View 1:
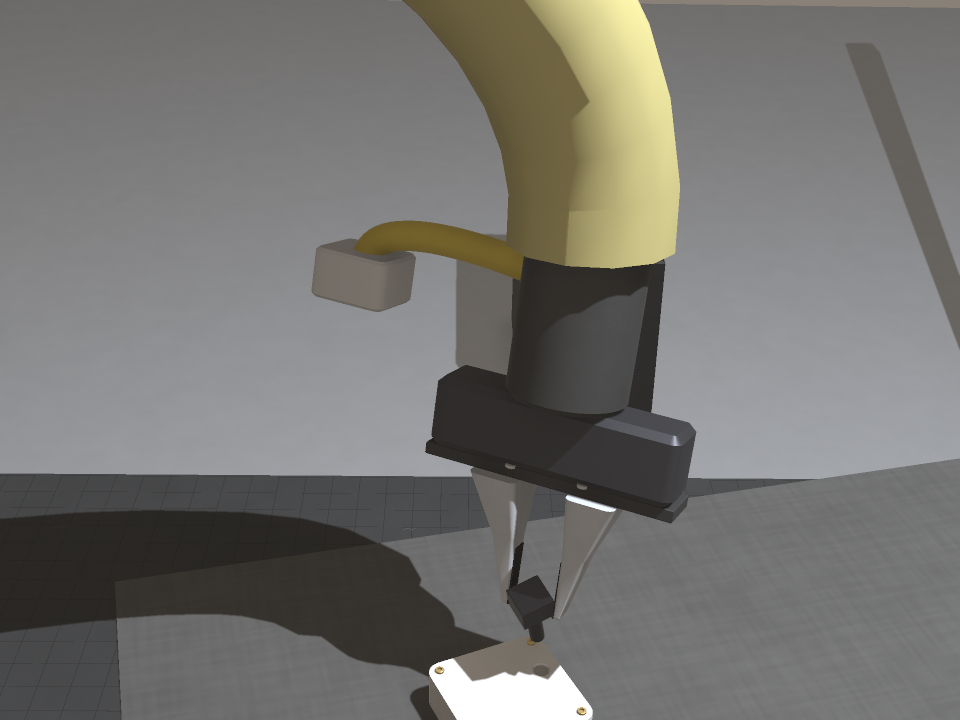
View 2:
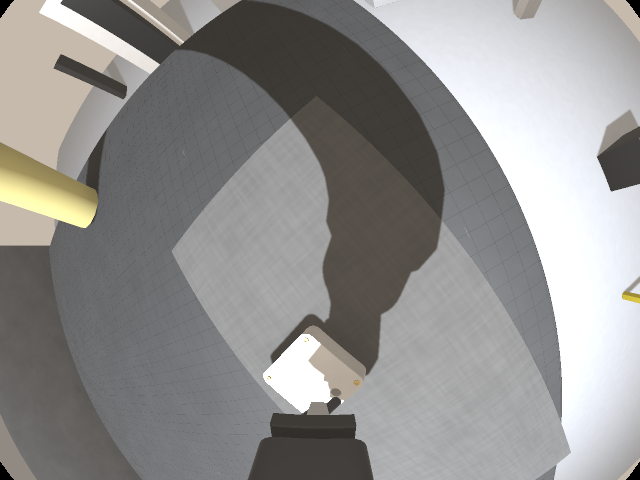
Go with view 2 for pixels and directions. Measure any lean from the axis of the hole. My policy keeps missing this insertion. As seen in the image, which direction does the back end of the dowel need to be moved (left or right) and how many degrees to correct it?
Right, 18 degrees
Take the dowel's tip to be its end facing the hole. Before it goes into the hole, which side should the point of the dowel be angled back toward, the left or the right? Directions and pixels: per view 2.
It should be angled back toward the left.
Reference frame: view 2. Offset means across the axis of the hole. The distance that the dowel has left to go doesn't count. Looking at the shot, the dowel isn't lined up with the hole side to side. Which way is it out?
Right
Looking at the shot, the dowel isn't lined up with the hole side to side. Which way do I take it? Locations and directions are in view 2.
Left
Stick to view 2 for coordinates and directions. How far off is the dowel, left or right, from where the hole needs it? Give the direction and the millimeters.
2.7 mm right
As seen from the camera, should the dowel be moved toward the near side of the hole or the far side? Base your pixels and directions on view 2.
far
